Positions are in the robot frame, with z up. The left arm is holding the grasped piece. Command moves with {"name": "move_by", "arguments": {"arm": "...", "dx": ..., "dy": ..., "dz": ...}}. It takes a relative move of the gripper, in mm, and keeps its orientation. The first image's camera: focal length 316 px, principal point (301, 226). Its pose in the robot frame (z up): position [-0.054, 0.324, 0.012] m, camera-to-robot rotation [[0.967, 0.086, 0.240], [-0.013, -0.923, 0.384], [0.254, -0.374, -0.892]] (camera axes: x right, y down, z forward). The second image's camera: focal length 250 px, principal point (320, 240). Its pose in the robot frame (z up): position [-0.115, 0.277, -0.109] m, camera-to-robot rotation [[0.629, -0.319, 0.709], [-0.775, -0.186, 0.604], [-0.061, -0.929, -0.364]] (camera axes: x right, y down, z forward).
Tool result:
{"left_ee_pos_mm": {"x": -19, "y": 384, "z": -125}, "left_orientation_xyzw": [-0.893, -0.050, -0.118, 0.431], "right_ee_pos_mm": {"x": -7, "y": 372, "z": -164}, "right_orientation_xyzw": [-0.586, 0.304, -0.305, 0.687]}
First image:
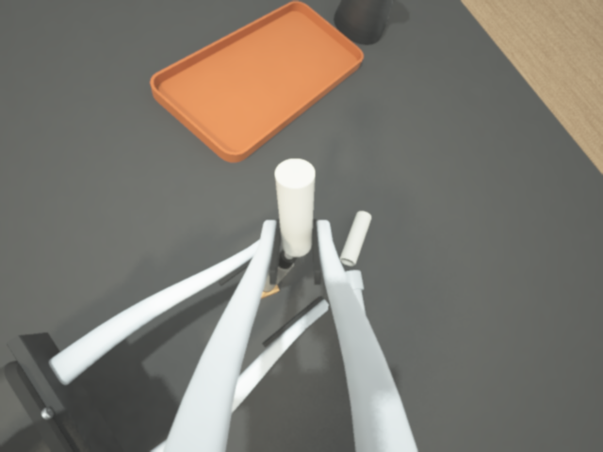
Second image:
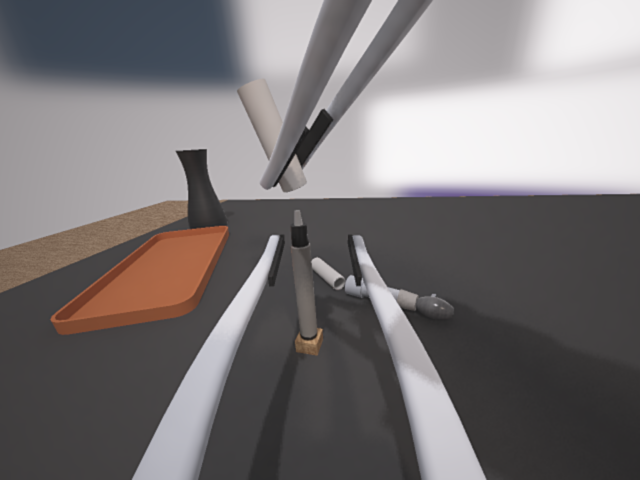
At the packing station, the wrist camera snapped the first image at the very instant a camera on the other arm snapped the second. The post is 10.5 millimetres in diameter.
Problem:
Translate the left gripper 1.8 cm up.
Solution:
{"name": "move_by", "arguments": {"arm": "left", "dx": 0, "dy": 0, "dz": 18}}
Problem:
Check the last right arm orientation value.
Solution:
[-0.586, 0.304, -0.305, 0.687]
